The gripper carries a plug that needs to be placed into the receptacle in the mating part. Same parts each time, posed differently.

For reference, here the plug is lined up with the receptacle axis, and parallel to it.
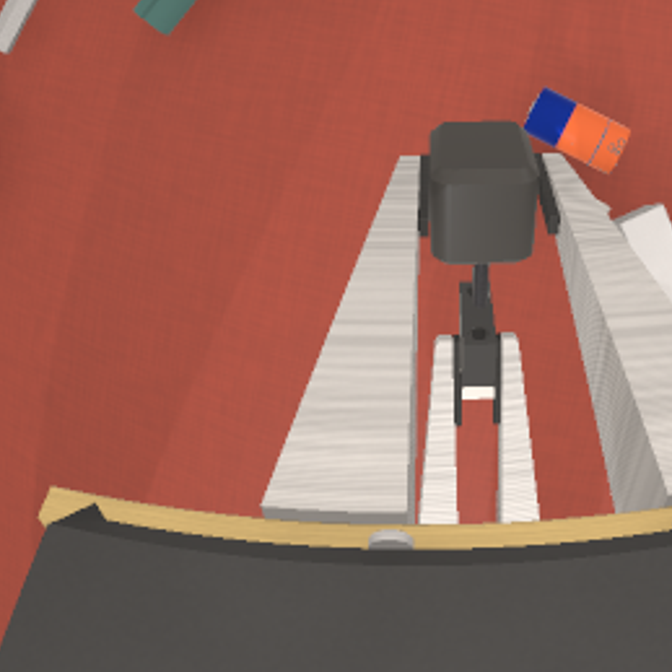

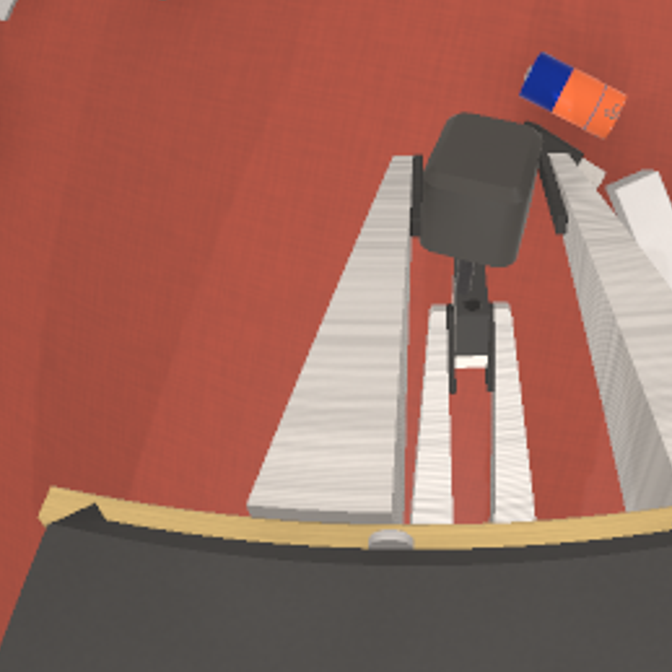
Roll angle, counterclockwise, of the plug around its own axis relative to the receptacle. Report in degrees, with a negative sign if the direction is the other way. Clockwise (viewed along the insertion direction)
-16
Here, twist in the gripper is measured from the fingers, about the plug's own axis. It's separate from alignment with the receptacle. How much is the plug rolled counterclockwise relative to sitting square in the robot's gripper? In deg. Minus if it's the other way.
-16
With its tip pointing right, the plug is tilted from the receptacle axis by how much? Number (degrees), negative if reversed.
-4
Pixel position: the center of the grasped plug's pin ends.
(470, 266)
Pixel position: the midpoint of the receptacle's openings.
(470, 281)
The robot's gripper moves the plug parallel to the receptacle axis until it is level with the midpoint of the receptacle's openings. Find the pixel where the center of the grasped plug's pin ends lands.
(470, 281)

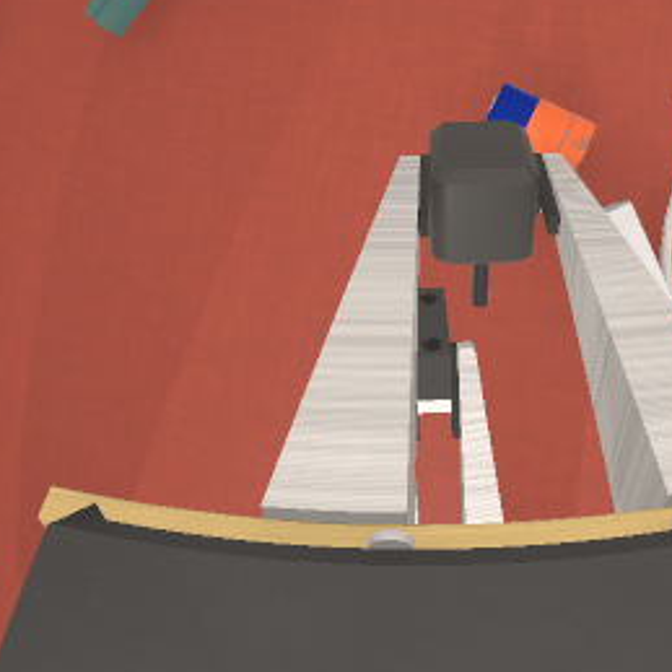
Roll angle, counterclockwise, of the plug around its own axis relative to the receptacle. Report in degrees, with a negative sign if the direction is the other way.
-3
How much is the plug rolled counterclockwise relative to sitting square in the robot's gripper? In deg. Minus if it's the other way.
0
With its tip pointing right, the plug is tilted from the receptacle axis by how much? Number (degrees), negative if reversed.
0
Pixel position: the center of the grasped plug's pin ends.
(478, 282)
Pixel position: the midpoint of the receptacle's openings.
(430, 320)
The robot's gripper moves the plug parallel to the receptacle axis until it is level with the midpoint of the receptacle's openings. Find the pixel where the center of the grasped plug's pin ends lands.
(477, 295)

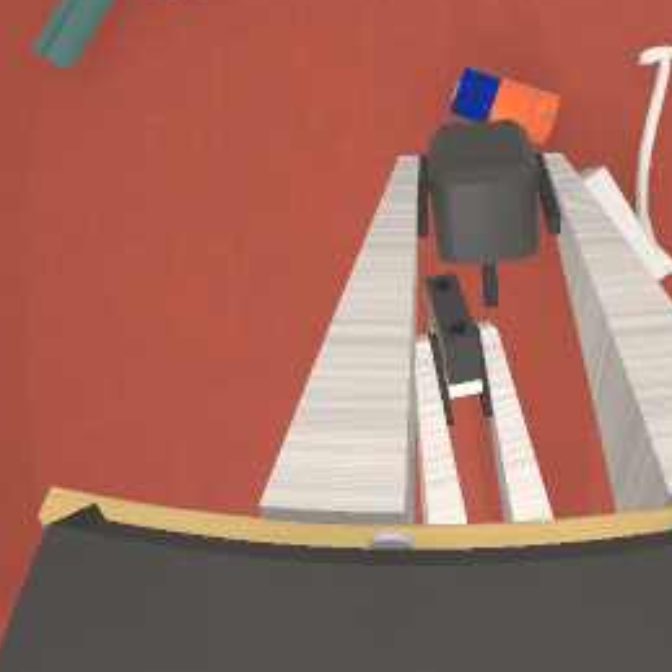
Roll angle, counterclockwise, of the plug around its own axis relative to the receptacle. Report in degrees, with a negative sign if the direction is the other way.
-11
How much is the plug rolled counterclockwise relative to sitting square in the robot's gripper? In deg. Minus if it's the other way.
0
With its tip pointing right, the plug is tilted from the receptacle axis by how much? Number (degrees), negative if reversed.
0
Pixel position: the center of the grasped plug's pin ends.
(488, 283)
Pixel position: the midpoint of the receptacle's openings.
(449, 305)
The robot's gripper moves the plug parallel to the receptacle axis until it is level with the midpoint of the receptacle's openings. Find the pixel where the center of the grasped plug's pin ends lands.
(489, 292)

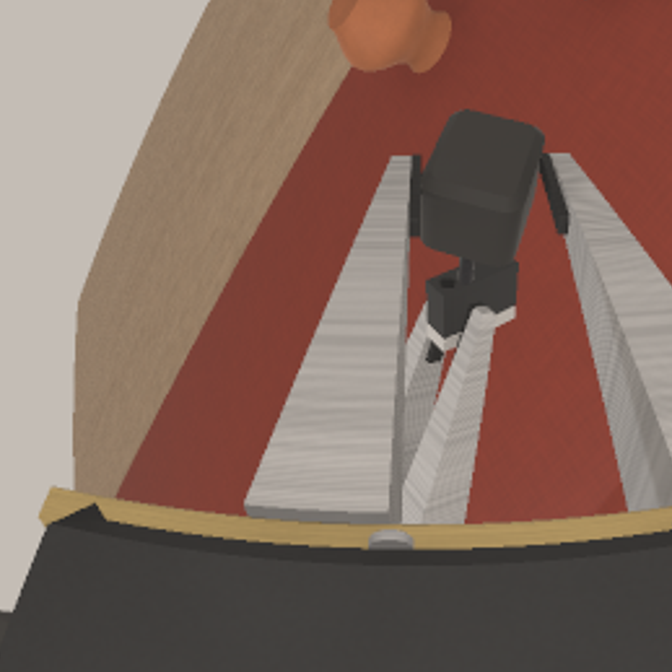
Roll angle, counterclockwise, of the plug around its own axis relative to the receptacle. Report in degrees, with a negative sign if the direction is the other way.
+38
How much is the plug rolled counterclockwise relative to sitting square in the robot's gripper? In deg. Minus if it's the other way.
-19
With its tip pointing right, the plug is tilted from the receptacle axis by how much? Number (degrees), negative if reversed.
-3
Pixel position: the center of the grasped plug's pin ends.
(474, 254)
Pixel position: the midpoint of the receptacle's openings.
(473, 271)
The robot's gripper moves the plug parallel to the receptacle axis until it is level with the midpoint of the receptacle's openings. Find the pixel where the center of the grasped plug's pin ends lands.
(474, 275)

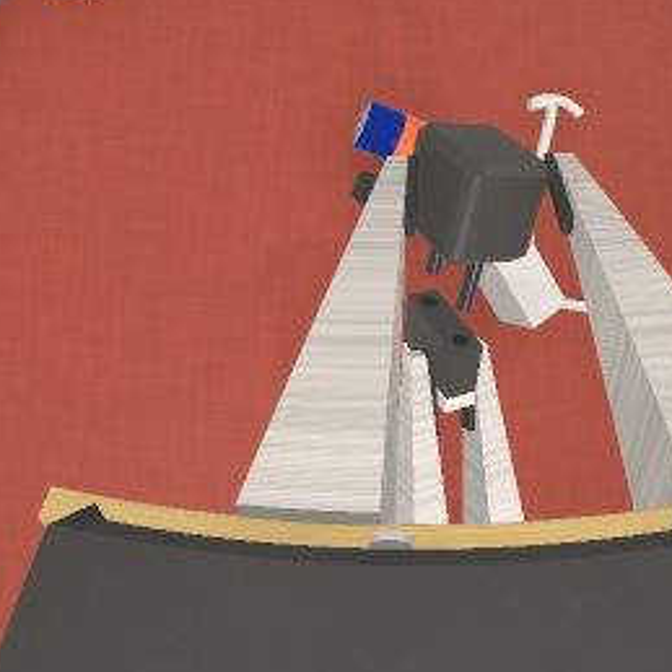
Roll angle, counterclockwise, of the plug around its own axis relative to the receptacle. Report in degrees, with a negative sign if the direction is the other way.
-1
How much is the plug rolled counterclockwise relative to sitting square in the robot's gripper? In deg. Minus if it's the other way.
+26
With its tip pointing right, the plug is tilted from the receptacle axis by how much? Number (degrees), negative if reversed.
-6
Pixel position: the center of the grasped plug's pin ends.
(447, 290)
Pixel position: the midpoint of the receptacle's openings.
(443, 319)
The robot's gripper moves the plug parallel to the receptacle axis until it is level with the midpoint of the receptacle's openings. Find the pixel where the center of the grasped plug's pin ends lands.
(443, 319)

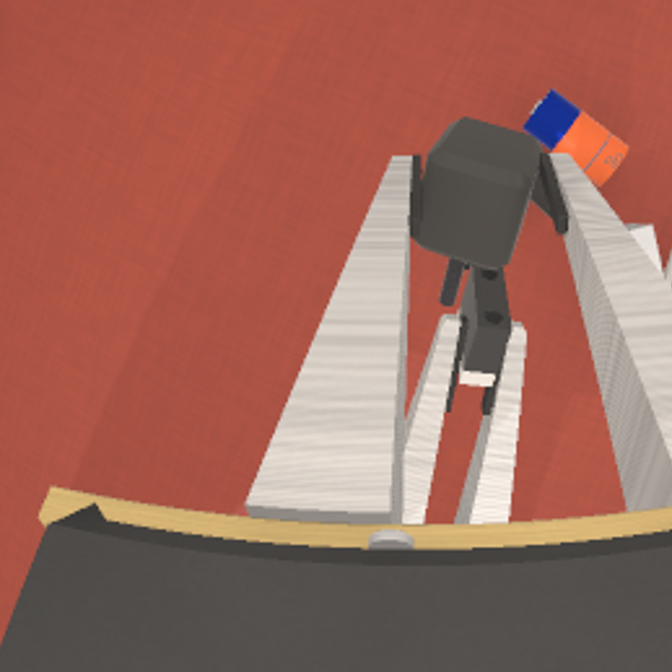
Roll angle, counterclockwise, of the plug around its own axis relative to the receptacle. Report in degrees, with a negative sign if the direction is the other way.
-16
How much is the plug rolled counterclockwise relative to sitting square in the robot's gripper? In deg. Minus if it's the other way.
-16
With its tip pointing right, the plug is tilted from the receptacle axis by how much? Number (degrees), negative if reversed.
+1
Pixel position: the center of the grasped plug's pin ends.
(454, 284)
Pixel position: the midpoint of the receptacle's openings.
(491, 294)
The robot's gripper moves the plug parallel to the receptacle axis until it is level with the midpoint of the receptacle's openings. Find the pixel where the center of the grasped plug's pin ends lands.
(454, 286)
